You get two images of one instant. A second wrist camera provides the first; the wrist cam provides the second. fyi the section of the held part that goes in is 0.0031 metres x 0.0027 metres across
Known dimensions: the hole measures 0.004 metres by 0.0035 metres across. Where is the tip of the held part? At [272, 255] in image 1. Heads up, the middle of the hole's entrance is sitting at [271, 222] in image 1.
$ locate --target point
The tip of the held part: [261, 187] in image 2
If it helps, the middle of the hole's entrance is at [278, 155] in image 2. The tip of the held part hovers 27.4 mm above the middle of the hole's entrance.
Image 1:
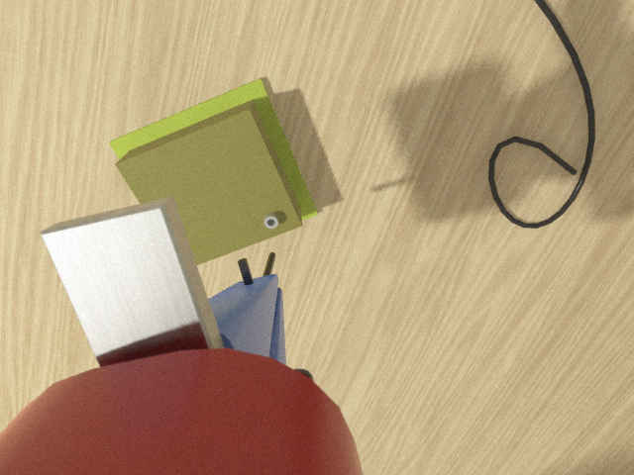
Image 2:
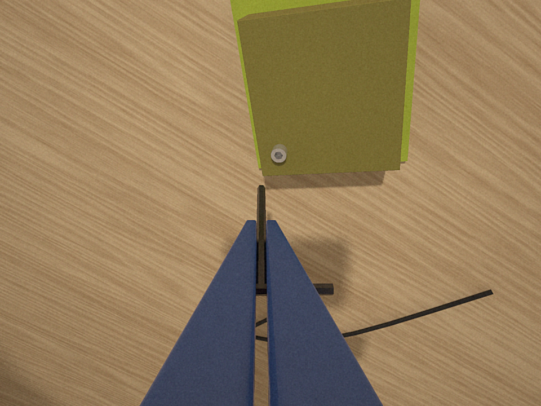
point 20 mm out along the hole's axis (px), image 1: [270, 241]
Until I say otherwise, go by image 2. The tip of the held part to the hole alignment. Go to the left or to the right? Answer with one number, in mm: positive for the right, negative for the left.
3
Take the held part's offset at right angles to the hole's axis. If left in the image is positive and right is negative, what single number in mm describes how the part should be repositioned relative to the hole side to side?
-3 mm
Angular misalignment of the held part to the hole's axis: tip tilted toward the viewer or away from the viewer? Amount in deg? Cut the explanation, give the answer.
away, 4.3°
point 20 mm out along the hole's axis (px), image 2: [271, 177]
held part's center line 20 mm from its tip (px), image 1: [267, 272]
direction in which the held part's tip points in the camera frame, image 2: [-0.02, -0.52, 0.85]
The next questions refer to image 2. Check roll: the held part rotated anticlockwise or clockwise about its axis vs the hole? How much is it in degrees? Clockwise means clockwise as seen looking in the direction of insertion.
Can't tell exactly from this view: probably between 26.0° clockwise and 11.0° anticlockwise. A closer look or another angle would help.
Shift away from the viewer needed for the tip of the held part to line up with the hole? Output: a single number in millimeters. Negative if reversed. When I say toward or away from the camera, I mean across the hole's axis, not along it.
-1
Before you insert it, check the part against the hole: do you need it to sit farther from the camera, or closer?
Closer
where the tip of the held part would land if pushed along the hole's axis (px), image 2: [271, 156]
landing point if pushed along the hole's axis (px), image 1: [273, 227]
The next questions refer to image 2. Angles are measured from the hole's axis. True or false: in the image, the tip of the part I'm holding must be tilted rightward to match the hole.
True
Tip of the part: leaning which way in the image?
Left
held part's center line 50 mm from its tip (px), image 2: [261, 283]
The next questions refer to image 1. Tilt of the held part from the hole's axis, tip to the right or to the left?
right
